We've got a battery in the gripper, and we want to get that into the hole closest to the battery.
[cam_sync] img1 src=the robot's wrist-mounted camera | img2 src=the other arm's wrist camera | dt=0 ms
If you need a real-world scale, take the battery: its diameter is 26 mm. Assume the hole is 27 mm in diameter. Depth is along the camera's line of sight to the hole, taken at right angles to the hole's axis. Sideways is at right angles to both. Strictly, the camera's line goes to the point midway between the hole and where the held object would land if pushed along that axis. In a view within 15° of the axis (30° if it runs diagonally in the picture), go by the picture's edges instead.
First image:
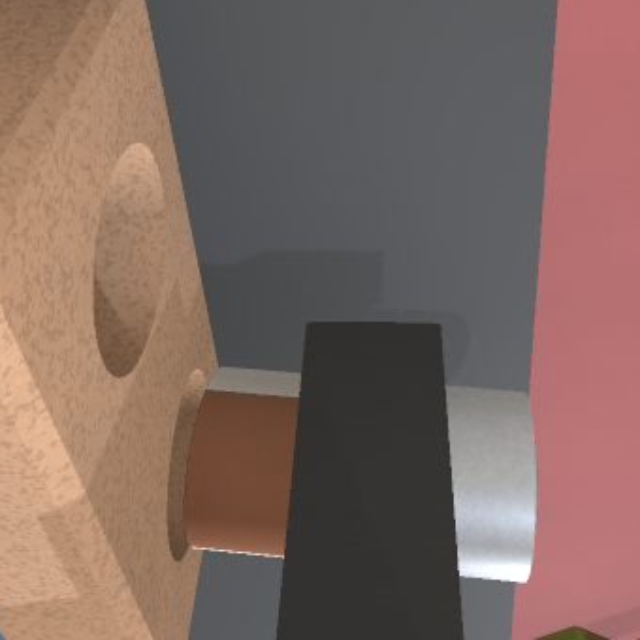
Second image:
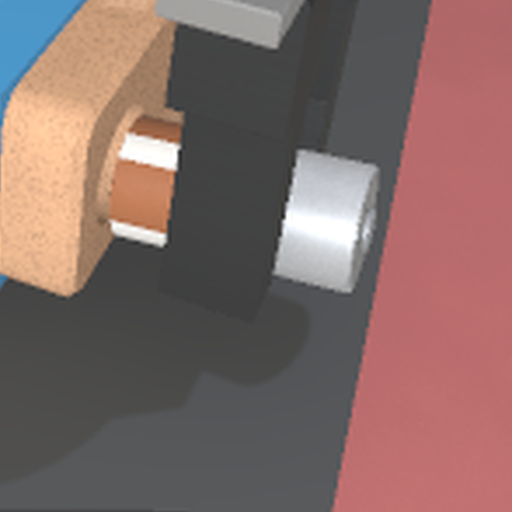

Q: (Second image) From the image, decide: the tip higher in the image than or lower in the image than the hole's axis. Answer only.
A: lower
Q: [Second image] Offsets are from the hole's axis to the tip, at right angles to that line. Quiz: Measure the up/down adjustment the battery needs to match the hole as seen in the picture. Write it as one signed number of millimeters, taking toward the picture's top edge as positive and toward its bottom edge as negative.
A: +1.6 mm
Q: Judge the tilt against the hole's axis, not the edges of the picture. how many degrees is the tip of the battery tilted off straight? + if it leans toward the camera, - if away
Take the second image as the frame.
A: -3°
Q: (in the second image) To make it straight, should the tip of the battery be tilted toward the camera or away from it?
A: The tip should be tilted 3° toward the camera.
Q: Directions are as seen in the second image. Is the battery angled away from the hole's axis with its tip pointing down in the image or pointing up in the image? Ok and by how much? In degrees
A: 4 degrees down
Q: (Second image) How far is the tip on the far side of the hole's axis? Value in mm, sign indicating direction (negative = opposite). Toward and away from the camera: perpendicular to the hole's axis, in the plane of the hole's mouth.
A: +0.5
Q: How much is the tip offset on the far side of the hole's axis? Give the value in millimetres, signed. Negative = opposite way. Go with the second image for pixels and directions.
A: +0.5
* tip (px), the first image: (208, 452)
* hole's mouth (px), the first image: (190, 460)
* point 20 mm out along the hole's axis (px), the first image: (317, 462)
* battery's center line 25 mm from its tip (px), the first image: (364, 467)
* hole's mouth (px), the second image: (120, 163)
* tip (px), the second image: (130, 174)
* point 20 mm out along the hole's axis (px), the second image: (209, 191)
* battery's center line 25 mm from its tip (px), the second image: (243, 201)
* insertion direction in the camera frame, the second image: [-0.92, -0.27, 0.28]
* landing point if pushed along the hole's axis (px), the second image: (118, 171)
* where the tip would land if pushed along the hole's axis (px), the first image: (192, 452)
